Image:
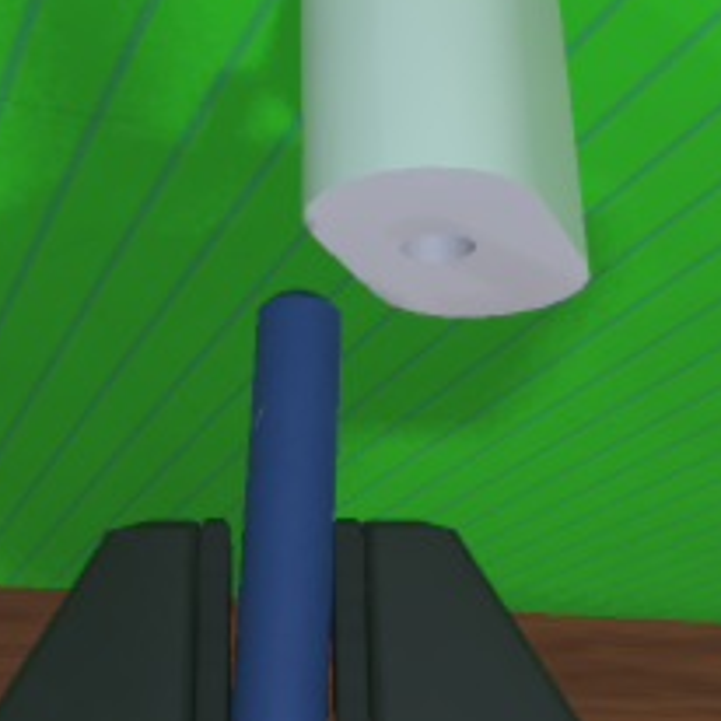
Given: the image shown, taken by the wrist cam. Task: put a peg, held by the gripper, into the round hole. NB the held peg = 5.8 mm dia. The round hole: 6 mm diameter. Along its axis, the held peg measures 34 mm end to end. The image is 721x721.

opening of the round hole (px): (437,248)
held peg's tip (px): (300,301)
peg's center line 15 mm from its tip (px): (288,521)
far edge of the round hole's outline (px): (437,262)
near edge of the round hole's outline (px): (438,234)
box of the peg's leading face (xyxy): [272, 289, 327, 312]
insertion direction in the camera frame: [-0.01, -0.85, 0.52]
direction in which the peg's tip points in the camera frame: [0.05, -0.81, 0.59]
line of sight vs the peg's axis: 65 deg

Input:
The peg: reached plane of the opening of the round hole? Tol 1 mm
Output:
no
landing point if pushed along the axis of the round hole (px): (298,170)

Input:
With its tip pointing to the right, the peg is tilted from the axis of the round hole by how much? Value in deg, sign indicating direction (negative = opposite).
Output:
3

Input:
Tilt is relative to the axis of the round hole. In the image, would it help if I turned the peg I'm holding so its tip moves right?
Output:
No

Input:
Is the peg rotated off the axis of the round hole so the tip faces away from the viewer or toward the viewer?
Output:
away

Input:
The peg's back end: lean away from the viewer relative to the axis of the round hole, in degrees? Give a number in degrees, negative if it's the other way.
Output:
-5

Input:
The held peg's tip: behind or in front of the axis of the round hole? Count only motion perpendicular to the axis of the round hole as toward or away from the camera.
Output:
in front

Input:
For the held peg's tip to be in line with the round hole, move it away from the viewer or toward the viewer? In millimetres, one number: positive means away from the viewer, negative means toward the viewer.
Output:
16.0
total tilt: 6 deg
